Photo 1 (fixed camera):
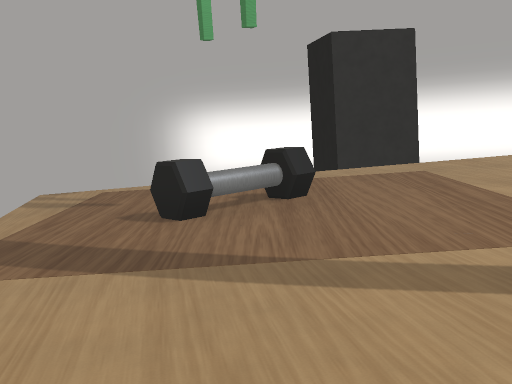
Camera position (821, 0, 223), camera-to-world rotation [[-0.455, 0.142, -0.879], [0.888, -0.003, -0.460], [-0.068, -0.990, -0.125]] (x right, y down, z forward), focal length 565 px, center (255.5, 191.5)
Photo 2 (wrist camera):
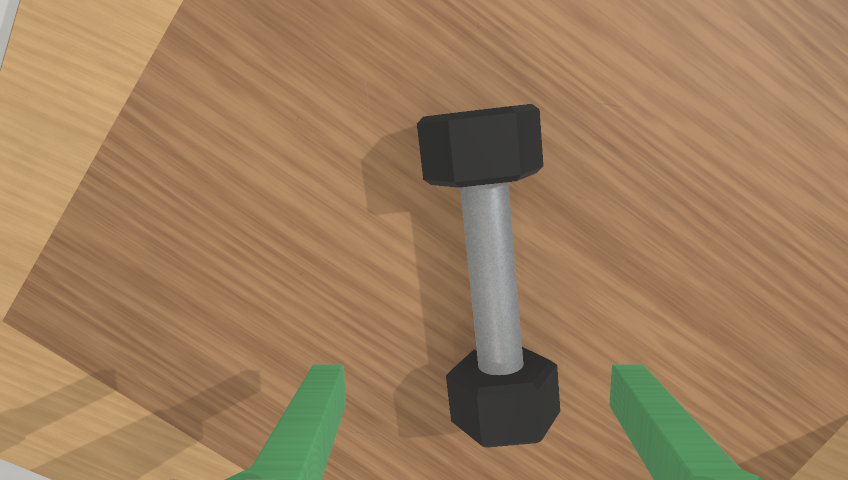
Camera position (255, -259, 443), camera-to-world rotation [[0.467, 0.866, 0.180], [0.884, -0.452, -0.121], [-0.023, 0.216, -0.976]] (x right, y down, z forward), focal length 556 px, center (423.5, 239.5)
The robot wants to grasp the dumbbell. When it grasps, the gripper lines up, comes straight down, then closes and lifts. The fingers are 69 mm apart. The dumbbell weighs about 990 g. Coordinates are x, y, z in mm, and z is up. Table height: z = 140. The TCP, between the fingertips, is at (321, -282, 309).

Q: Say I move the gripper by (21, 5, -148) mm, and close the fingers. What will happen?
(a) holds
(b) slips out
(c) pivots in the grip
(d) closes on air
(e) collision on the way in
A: a

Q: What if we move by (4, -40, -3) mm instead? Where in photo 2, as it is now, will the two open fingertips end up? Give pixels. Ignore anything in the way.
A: (227, 452) and (477, 453)

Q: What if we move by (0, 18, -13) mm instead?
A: (407, 336) and (655, 336)

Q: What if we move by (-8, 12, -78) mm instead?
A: (392, 262) and (569, 261)

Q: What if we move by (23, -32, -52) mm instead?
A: (322, 406) and (511, 407)
